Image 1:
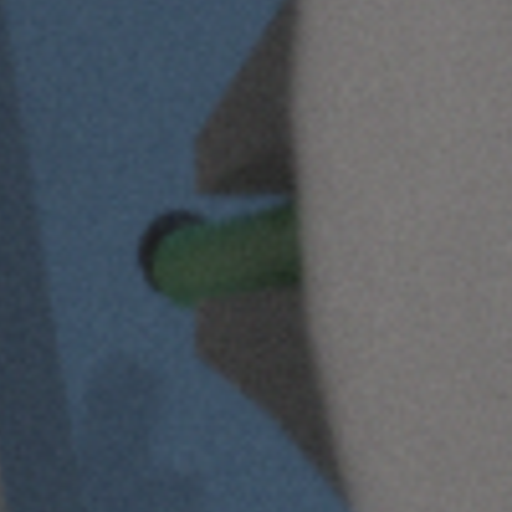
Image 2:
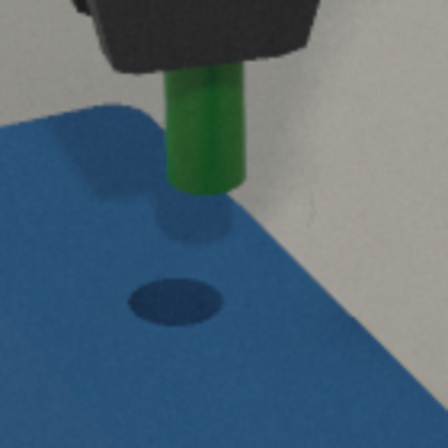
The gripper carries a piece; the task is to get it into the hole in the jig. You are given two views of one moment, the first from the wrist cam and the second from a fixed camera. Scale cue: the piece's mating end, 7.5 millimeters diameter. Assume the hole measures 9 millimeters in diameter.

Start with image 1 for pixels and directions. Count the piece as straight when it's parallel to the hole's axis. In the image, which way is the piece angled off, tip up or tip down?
Tip down

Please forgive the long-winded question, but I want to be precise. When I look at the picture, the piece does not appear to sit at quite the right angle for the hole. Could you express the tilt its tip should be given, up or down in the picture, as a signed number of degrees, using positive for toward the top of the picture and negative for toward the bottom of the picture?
+2°

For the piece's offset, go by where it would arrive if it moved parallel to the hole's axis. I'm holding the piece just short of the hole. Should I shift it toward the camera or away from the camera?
I should shift it away from the camera.

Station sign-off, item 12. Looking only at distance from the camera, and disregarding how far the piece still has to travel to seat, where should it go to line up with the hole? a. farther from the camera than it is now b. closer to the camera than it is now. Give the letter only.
a

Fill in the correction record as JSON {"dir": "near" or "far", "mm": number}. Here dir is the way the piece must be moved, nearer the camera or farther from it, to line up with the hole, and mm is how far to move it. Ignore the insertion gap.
{"dir": "far", "mm": 3.9}

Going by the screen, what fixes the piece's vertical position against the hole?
Bring it higher

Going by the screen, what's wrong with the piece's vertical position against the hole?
It's low

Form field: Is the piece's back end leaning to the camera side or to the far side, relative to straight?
The back end leans 2° to the far side.

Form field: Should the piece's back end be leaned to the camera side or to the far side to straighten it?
The back end should be leaned 2° to the camera side.

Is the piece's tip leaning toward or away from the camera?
It's leaning toward the camera.
